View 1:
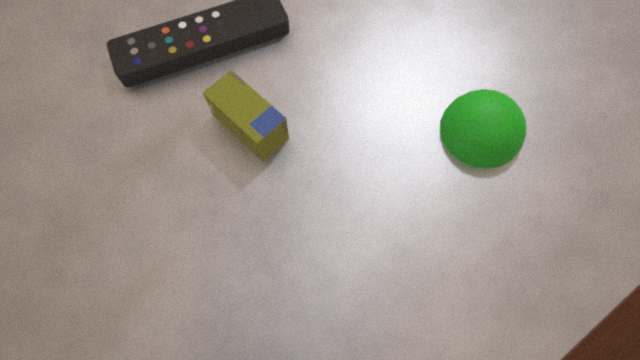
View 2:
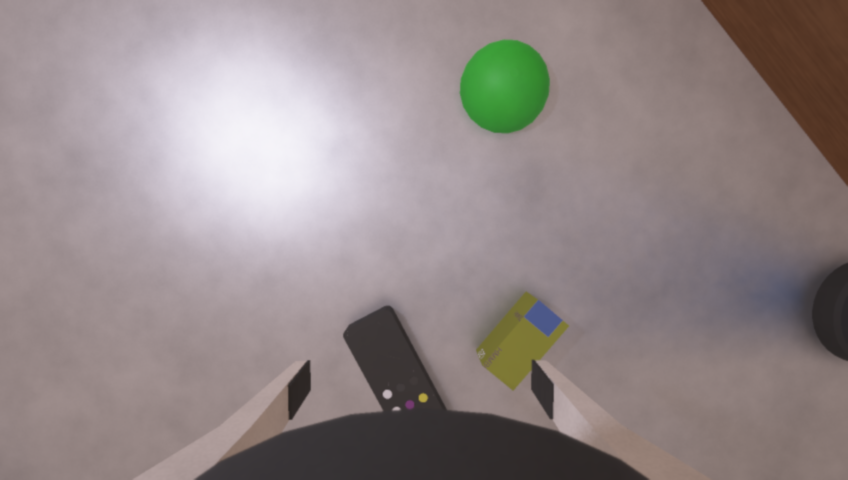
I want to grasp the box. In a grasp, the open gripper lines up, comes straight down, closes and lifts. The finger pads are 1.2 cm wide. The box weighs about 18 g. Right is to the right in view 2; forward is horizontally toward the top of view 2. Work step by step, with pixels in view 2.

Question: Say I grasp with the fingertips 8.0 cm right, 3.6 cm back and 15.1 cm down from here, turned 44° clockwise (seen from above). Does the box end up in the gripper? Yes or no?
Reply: Open fingertips: (484, 304) and (561, 379)
Their height above the table: 2.4 cm
Way in: clear.
The fingers overlap it by 1.1 cm from their tips.
Width at the pads: 3.1 cm
Once gripped, the pads press on it head-on.
Weight: about 18 g
Center of mass: (519, 338), 0.1 cm horizontally from the middle of where it's gripped
The pads can hold that.
Answer: Yes
